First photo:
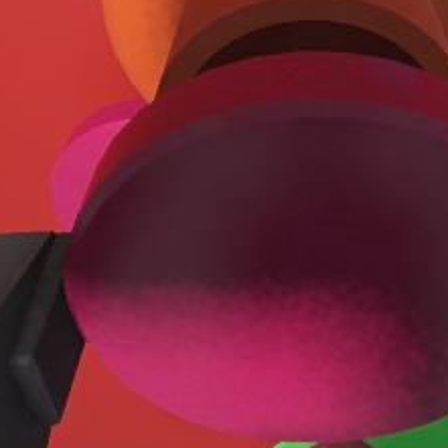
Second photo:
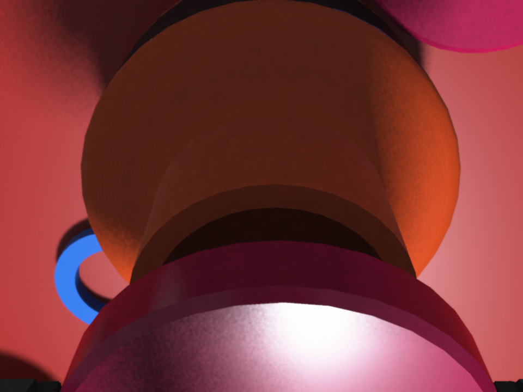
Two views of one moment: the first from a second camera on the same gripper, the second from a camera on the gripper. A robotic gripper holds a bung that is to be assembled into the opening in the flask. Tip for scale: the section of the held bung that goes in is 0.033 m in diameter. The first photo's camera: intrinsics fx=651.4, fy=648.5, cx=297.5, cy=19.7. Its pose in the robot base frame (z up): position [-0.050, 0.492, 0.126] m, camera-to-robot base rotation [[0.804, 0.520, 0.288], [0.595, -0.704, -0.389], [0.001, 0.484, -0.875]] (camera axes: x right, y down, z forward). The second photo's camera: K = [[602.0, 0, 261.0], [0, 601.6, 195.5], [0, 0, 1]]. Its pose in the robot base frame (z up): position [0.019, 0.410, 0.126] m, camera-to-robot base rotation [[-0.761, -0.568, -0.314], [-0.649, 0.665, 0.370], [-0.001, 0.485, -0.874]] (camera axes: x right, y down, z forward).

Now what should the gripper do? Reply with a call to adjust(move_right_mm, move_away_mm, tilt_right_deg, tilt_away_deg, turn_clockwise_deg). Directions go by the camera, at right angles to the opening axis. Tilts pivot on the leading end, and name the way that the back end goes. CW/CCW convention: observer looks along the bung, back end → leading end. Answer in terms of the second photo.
adjust(-0.1, 0.0, 0, 0, 0)

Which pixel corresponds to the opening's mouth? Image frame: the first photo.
x=310, y=135

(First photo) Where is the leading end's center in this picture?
x=310, y=143

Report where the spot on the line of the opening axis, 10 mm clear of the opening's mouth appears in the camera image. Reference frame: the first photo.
x=312, y=191

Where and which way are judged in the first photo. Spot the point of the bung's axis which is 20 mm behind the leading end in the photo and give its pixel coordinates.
x=314, y=277

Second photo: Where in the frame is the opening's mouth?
x=273, y=312

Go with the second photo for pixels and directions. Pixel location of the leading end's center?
x=273, y=319

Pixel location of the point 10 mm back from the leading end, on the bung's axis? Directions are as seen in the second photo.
x=275, y=375

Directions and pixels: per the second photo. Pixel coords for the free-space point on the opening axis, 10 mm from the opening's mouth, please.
x=274, y=365

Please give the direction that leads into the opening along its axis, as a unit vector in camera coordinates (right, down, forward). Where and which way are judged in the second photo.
[0.00, -0.49, 0.87]

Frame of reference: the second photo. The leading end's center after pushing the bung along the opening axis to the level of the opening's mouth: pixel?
x=273, y=312

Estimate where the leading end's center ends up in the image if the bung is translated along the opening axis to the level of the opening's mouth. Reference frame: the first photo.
x=310, y=135
